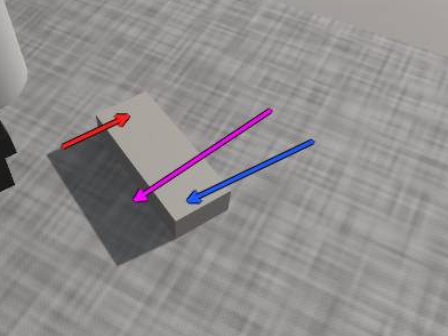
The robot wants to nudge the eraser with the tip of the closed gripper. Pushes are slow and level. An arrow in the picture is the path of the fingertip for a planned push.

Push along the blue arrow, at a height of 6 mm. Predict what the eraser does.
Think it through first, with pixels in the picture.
The push goes from (312, 141) to (189, 200).
In the picture, it goes mostly left.
The center of mass is at (160, 160).
The push's line passes below the center of mass.
Pushing left, below the center of mass, turns it clockwise.
Answer: It slides, and turns clockwise by about 25° (seen from above).
